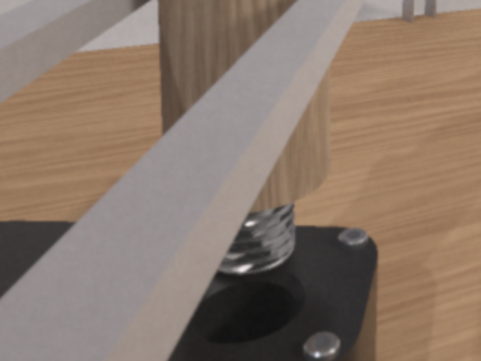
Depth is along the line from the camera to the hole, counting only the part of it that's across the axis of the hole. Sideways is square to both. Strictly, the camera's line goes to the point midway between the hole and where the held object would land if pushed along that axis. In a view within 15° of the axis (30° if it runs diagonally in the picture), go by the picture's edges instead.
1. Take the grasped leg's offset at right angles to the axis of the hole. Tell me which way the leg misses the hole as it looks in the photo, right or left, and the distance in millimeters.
Right, 1.3 millimeters
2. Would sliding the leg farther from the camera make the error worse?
Yes
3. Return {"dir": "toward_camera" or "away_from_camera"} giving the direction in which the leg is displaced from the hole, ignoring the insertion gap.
{"dir": "away_from_camera"}
